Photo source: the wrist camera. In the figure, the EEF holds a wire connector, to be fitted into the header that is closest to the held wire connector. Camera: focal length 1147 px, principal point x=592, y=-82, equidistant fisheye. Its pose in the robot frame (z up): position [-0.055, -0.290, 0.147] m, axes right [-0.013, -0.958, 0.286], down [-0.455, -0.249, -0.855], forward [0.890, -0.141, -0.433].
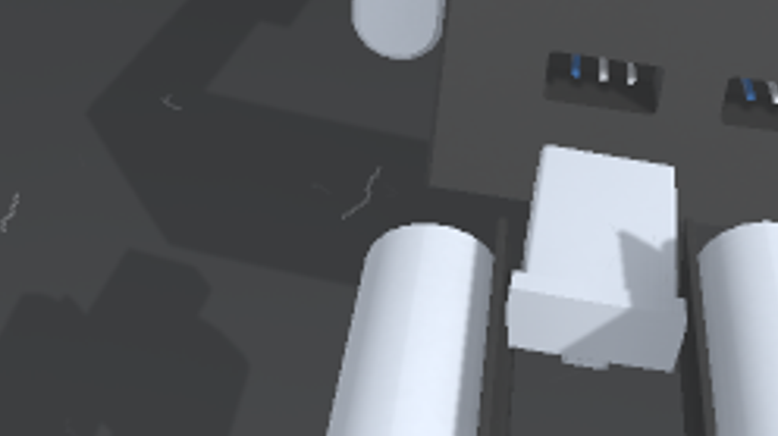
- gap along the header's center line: 19 mm

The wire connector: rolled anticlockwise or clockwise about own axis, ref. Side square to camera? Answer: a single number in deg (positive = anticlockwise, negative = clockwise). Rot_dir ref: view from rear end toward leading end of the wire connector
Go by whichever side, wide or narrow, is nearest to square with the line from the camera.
-7.2

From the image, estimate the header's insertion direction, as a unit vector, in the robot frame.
[0.99, -0.06, -0.14]

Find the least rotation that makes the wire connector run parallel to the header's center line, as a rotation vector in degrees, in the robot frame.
[0, 4, 1]

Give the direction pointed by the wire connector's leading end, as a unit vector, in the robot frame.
[0.99, -0.08, -0.06]

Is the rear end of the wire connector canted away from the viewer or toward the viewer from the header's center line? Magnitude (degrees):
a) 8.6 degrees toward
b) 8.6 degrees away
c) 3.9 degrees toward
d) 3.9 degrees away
d

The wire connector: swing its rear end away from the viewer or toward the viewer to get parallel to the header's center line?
toward
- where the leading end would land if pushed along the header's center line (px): x=604, y=83

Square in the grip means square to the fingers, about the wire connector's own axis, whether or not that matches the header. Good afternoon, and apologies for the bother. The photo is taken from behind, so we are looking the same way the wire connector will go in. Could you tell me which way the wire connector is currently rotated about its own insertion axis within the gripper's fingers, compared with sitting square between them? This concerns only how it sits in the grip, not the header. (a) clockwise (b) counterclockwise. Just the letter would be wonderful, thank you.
a
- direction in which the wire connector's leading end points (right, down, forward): [0.05, -0.38, 0.92]
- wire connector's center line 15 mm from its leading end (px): x=596, y=286
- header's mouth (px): x=603, y=83
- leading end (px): x=604, y=178
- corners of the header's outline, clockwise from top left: x=549, y=50, x=666, y=67, x=656, y=115, x=541, y=99
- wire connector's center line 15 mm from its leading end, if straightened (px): x=604, y=276
